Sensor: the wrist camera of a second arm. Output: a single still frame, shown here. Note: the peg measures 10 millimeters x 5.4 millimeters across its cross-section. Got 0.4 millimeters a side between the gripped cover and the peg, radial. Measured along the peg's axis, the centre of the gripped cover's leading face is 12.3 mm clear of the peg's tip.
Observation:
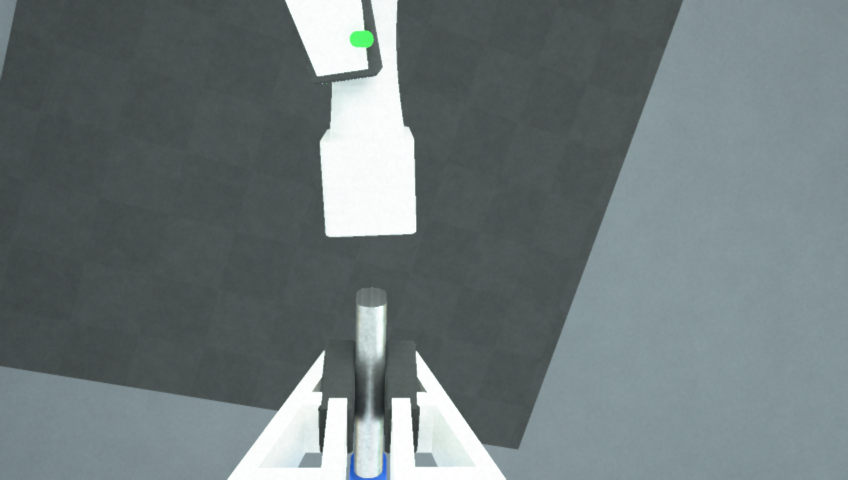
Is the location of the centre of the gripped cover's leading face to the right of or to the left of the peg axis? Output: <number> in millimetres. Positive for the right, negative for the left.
-0.2
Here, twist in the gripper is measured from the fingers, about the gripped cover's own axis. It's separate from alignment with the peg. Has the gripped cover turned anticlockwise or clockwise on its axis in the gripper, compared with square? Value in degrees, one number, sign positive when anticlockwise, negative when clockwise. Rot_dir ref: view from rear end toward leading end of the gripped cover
+10
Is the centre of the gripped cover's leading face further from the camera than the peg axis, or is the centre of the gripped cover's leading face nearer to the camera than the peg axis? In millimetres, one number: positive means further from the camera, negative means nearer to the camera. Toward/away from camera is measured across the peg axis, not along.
+6.5
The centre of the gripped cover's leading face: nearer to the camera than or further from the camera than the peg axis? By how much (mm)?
further, 6.5 mm
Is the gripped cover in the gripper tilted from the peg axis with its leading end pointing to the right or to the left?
right
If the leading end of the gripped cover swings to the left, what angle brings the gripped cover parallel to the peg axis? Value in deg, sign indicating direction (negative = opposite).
+3
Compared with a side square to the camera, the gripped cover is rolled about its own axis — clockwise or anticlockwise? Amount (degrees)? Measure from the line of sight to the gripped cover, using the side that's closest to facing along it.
clockwise, 1°
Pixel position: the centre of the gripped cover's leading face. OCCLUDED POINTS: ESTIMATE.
(371, 221)
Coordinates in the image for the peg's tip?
(371, 297)
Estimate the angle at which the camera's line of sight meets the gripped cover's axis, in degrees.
76°
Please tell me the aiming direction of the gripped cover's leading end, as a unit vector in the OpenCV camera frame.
[0.03, 0.96, 0.27]
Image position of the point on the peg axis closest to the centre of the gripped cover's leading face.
(372, 230)
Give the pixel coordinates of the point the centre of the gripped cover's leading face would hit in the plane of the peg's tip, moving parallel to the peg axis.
(370, 284)
